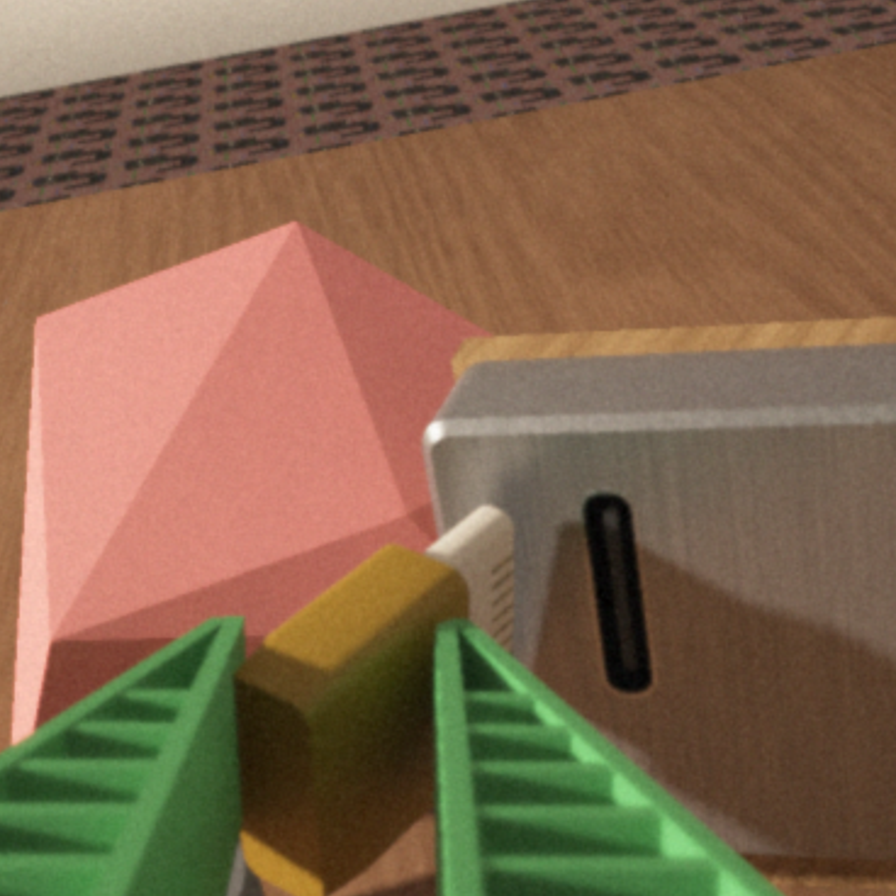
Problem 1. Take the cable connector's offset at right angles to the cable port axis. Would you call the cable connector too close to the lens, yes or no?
No
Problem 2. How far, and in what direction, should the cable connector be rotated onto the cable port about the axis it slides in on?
10 degrees counterclockwise
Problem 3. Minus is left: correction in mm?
10.8 mm
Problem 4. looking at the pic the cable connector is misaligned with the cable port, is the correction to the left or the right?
to the right
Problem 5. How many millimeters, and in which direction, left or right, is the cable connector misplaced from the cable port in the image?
10.8 mm, left
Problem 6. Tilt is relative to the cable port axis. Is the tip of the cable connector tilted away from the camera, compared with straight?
No
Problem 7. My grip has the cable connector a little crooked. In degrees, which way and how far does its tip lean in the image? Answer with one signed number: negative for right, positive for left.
-18°
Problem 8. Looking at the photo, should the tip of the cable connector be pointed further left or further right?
It should be pointed further left.
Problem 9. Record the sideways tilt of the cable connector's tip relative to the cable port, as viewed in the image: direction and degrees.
Right, 18°
